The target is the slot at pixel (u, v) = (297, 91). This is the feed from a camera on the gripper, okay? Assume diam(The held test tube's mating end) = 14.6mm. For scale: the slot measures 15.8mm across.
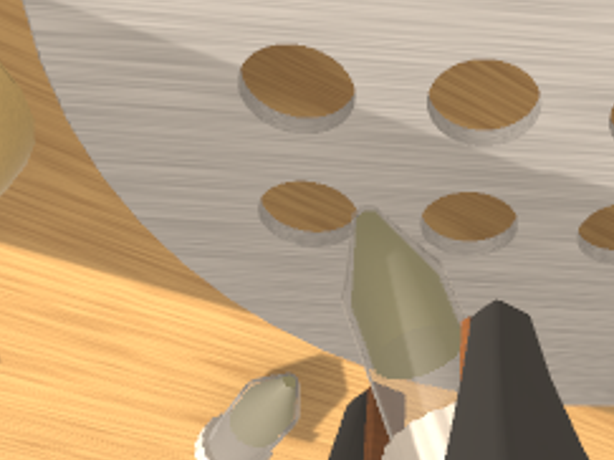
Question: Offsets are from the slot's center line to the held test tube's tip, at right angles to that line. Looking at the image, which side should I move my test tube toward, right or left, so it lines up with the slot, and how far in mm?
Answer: Left, 10.8 mm
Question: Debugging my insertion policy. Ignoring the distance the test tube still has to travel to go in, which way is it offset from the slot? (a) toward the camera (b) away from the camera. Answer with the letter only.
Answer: b
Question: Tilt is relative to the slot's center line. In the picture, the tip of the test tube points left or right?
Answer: left
